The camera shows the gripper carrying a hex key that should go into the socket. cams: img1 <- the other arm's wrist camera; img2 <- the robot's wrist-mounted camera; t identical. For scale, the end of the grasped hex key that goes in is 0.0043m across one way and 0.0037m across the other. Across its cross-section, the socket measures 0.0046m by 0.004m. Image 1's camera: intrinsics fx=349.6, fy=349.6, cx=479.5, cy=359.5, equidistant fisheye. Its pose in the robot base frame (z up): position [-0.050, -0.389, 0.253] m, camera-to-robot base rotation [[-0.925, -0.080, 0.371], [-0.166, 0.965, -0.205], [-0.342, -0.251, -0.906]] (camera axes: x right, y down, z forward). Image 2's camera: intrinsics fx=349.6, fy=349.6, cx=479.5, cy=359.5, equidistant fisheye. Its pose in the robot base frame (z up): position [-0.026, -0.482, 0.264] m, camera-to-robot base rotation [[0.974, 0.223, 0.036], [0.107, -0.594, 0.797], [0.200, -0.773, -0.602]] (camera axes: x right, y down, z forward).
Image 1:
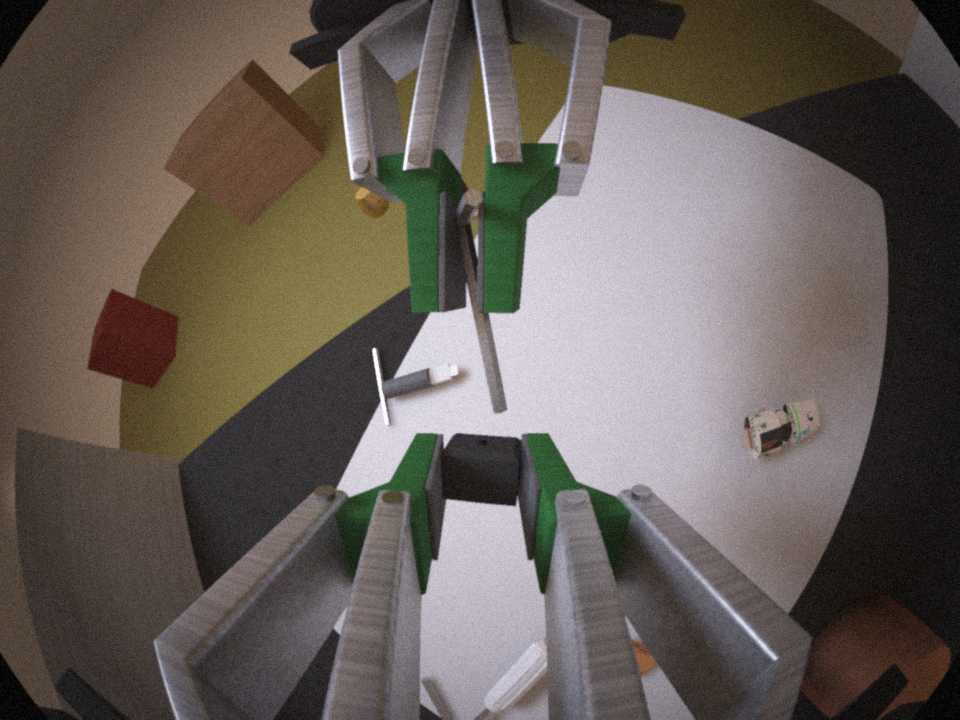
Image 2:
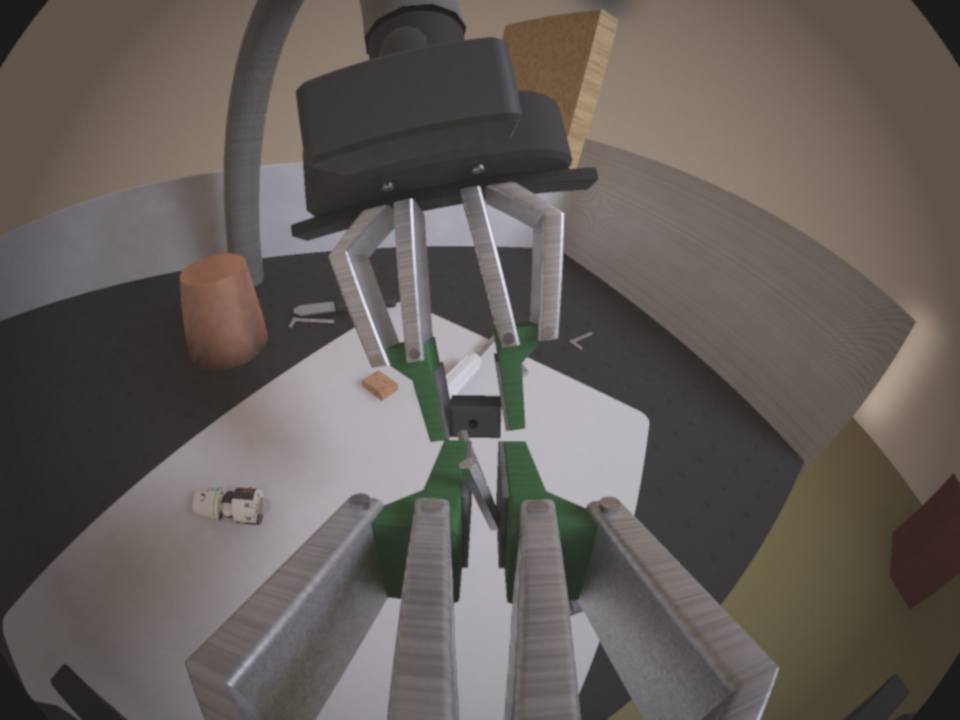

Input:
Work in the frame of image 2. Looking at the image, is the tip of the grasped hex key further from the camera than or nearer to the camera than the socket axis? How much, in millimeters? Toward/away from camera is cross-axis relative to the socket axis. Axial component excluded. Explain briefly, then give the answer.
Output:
Image 2: tip at (462,434), socket at (473,424)
Image 1: tip at (500,411), socket at (485,442)
Let g be the gap along the axis, d the offset away from image 2's camera, and s the offset to the right in image 2
s ≈ -3.8 mm
In image 2 it looks 4.2 mm out along the axis: 0.39 g + 0.92 d + 0.03 s = 4.2
In image 1 it looks 8.5 mm out along the axis: 0.91 g + 0.4 d + 0.11 s = 8.5
Solving: g = 9.5 mm, d = 0.7 mm
Answer: 0.7 mm further
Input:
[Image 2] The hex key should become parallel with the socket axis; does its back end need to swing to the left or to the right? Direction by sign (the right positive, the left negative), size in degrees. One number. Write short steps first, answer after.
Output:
Tip at (462,434)
50 mm back along its center line: (492,514)
If it were straight, that would be at (450,515)
The difference has a component of 41.5 px to the right
At about 4.01 px/mm, that's 41.5 / 4.01 = 10.3 mm
Its back end leans asin(10.3 / 50) = 12° that way, so its tip points to the left
Answer: -12
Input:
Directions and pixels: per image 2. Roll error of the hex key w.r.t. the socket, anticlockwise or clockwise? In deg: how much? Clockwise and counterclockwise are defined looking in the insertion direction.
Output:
21° anticlockwise
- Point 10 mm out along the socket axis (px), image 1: (486,409)
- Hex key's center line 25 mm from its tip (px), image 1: (482,320)
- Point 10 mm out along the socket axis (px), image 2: (472,434)
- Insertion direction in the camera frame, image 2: [0.01, -0.22, 0.98]
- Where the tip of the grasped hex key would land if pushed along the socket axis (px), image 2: (463,424)
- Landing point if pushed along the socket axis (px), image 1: (499,443)
